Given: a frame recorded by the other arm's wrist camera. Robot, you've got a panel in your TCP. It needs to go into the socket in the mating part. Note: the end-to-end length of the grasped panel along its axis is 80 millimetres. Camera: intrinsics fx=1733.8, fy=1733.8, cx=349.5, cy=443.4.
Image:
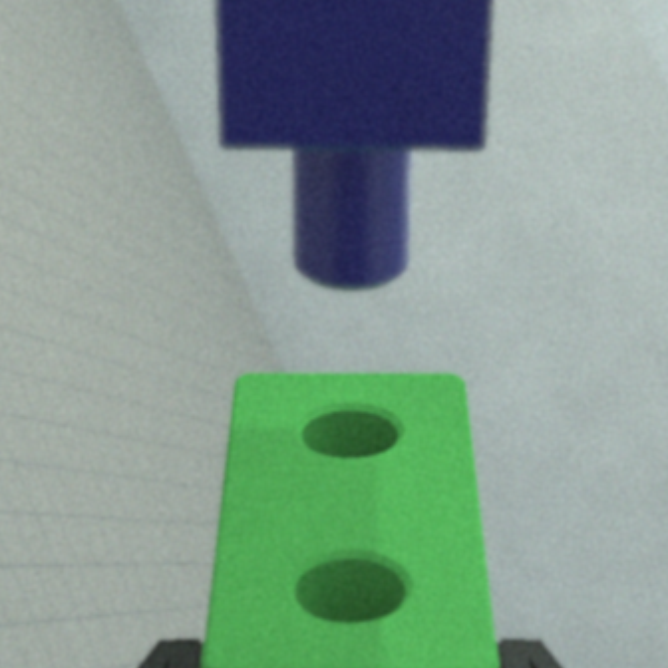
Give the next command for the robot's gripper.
It's lined up and straight, so push it straight in.

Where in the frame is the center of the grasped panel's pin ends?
[350, 201]

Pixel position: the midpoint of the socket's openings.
[350, 501]

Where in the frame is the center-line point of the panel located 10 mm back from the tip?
[352, 72]

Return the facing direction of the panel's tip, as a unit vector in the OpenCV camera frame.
[-0.01, 0.86, 0.52]

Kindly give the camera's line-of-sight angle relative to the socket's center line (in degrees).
57

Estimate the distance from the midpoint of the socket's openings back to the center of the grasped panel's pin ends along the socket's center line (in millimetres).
26.7

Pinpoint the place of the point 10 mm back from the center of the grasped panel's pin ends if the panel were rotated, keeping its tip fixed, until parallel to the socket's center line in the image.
[351, 72]

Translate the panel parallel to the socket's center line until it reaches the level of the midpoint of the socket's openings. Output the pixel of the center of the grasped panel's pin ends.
[350, 501]

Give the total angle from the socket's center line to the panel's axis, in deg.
0
